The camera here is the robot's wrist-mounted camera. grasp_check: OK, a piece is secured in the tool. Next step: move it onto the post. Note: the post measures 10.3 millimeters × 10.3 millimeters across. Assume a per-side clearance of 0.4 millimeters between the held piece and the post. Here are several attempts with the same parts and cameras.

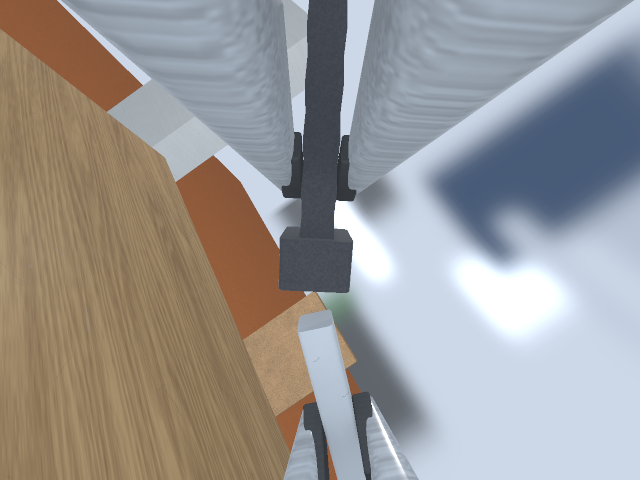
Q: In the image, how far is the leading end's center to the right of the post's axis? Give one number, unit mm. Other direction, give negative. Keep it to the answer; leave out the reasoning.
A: +2.8

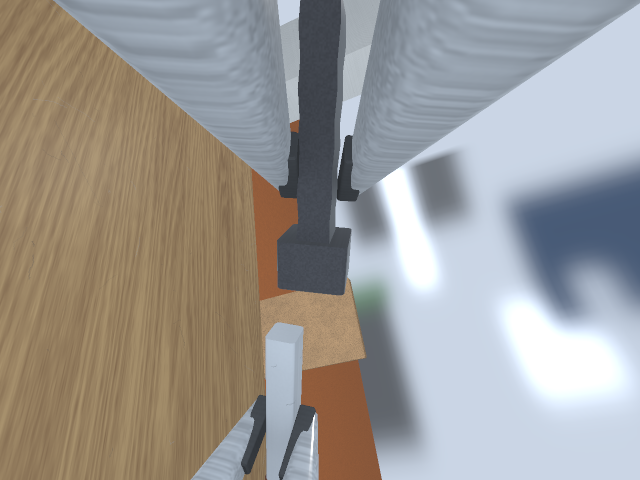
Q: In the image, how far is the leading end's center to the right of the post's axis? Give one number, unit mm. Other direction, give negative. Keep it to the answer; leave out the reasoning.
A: +9.3

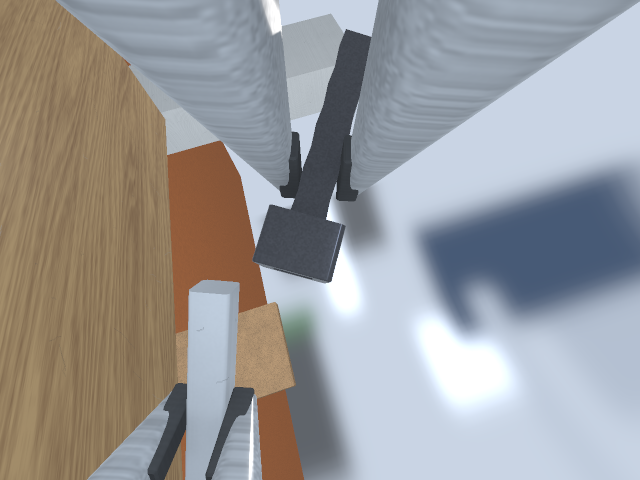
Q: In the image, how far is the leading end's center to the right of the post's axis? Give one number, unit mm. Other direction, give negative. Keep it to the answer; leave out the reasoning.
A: +19.4

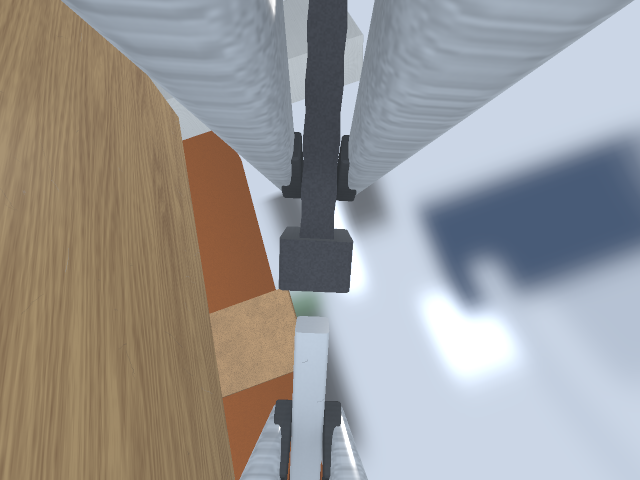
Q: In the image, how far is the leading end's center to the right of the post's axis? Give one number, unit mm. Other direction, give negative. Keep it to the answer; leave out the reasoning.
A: 0.0

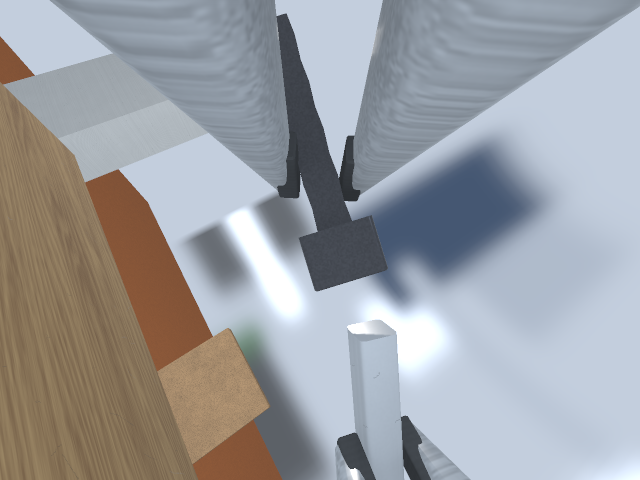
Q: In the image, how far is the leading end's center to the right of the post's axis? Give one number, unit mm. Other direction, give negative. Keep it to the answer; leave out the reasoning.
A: -4.9

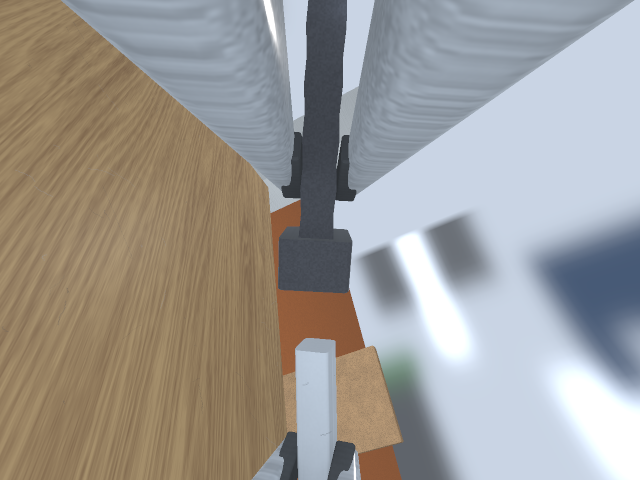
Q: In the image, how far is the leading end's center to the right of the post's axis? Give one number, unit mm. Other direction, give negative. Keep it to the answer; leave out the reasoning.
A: 0.0

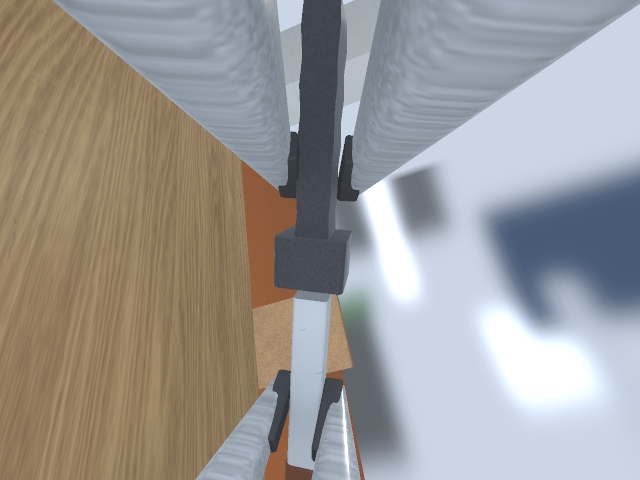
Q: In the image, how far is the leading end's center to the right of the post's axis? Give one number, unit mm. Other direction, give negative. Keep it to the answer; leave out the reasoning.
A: 0.0

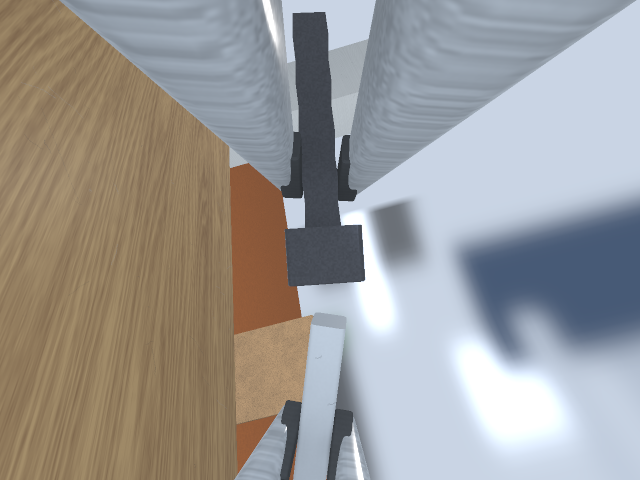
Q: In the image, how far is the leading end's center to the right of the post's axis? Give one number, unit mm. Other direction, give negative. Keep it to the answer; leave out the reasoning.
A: -2.4
